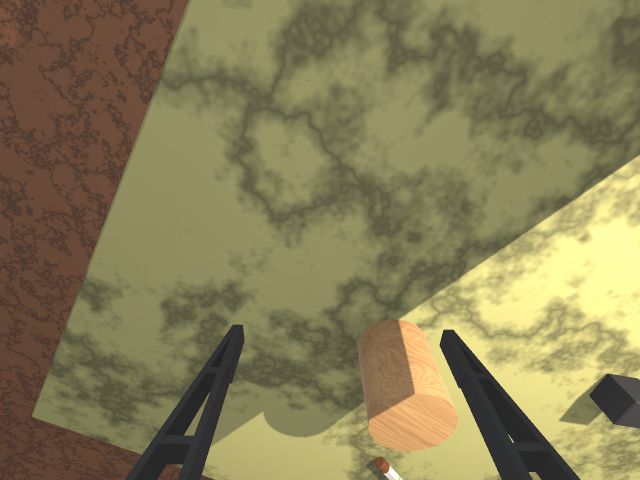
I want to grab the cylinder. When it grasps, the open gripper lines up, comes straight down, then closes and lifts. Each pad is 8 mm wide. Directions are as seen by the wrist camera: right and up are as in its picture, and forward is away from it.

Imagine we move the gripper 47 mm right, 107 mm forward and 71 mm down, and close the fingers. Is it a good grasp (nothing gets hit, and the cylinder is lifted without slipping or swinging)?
Yes.

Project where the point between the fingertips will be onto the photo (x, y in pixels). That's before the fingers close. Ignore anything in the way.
[398, 390]

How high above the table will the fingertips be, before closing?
29 mm
